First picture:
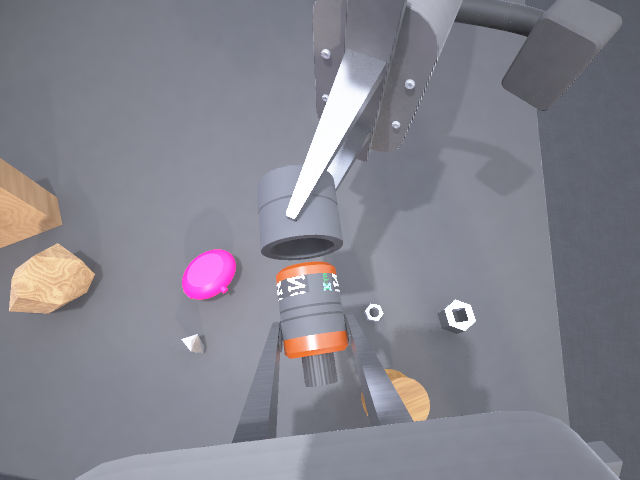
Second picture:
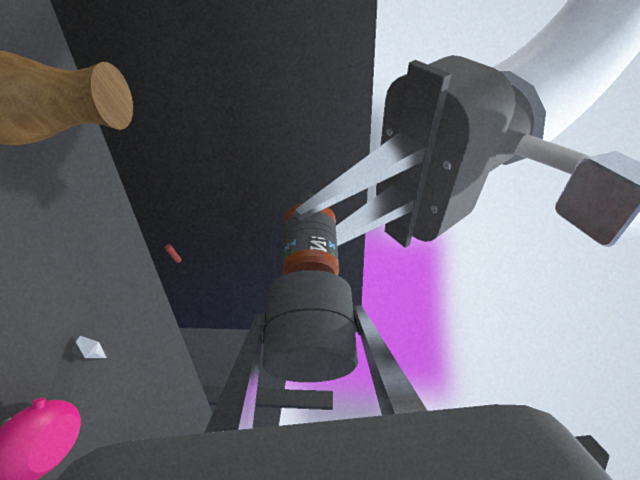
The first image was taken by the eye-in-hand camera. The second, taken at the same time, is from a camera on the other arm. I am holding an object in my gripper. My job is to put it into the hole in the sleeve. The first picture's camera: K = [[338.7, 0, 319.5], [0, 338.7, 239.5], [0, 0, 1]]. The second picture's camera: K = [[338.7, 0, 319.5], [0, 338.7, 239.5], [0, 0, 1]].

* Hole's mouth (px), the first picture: (302, 248)
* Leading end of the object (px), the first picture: (305, 269)
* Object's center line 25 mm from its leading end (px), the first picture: (313, 323)
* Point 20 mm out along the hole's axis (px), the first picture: (306, 290)
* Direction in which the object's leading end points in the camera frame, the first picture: [-0.15, -0.94, 0.31]
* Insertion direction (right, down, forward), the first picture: [-0.12, -0.94, 0.31]
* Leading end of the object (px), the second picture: (310, 275)
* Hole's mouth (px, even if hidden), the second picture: (309, 293)
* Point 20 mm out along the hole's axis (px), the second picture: (309, 260)
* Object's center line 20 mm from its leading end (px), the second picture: (310, 243)
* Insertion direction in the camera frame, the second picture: [0.03, 0.77, -0.64]
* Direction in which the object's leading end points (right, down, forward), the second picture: [0.03, 0.79, -0.61]
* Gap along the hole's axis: 10.2 mm
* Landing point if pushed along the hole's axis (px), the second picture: (311, 293)
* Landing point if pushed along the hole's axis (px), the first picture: (303, 248)
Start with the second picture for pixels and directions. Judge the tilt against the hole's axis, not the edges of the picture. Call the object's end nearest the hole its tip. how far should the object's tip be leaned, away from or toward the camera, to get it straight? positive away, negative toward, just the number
-2.1°
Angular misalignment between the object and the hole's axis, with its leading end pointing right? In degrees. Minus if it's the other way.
0.0
